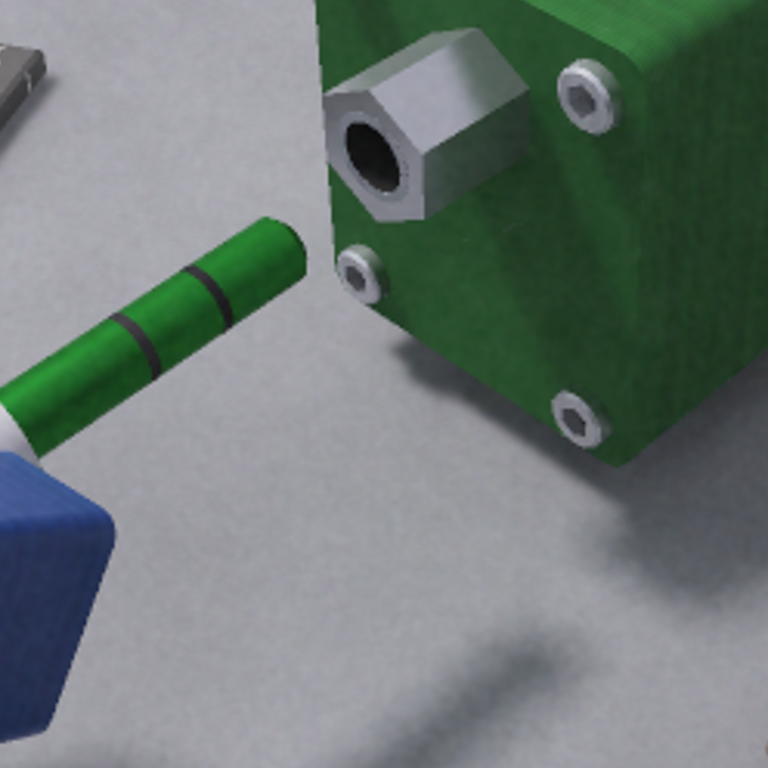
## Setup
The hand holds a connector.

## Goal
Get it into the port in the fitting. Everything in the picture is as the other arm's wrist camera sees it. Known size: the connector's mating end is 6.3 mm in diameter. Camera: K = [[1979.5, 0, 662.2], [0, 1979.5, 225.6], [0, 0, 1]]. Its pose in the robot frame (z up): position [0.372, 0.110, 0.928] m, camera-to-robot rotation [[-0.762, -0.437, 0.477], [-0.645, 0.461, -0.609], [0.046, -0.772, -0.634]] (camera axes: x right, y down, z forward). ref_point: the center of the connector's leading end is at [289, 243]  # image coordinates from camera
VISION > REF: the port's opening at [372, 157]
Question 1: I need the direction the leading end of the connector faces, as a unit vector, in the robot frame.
[0.00, -1.00, 0.05]
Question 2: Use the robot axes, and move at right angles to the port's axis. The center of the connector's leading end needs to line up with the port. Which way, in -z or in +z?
+z
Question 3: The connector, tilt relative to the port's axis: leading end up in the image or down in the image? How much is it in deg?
up, 2°
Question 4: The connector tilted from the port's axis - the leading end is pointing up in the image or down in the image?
up
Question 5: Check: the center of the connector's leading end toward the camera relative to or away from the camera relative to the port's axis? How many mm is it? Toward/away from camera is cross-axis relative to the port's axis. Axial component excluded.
away, 2.4 mm
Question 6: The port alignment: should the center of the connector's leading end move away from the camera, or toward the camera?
toward
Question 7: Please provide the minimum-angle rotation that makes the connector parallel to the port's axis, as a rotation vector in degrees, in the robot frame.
[3, 0, 0]
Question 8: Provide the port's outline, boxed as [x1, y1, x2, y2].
[345, 121, 400, 192]
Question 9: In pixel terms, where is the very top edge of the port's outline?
[351, 123]
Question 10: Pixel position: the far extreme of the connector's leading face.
[279, 249]
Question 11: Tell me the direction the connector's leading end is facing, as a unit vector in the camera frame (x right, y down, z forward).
[0.65, -0.50, 0.58]
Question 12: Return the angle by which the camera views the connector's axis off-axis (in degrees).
64°
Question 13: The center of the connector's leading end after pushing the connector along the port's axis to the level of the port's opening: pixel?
[376, 190]
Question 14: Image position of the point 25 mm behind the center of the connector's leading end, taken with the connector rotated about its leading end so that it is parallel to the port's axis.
[46, 392]
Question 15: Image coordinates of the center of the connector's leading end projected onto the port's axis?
[284, 210]
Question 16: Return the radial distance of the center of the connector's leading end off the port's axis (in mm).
3.6 mm
